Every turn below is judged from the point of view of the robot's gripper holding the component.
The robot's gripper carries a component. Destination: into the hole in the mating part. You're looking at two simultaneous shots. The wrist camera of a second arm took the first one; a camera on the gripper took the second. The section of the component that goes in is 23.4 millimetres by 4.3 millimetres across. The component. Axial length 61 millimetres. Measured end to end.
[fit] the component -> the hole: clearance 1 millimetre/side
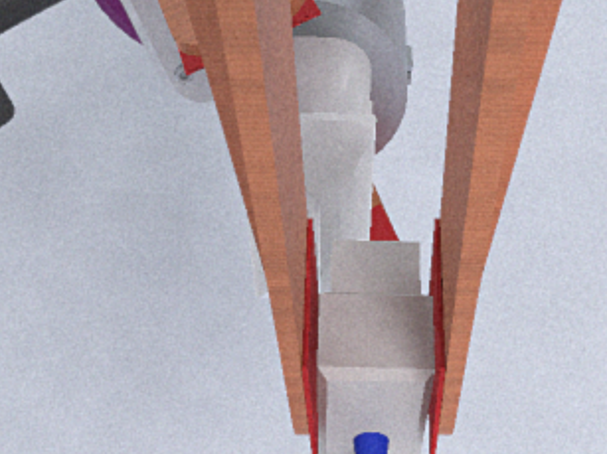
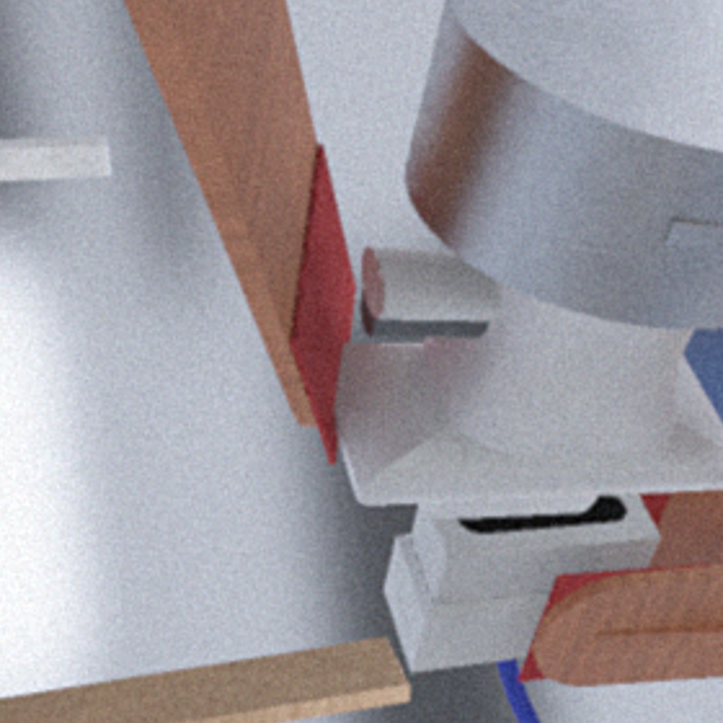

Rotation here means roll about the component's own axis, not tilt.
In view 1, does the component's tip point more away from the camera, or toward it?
Toward
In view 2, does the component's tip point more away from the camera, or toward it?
Away
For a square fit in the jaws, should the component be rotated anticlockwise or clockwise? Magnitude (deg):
21° clockwise
